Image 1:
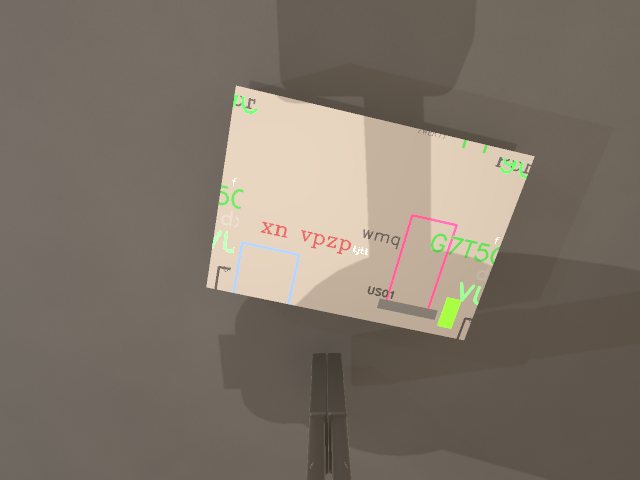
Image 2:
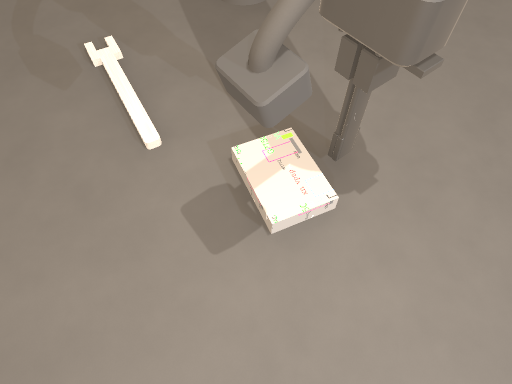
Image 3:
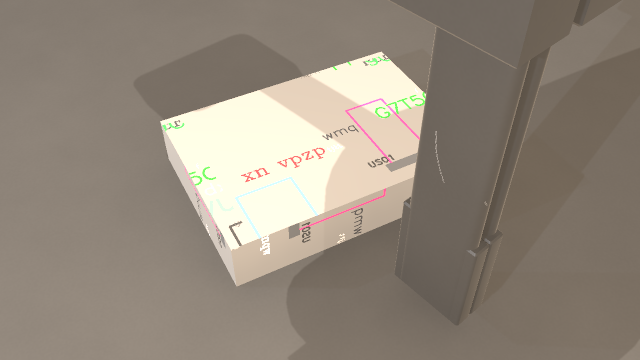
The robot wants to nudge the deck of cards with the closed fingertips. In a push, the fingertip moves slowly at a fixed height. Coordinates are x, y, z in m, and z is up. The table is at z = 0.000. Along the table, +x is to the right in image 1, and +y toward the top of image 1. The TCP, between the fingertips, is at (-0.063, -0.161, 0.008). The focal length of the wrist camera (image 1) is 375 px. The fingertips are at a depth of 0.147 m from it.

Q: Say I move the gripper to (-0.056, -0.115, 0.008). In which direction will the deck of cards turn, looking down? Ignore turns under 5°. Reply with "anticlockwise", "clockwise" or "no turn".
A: no turn
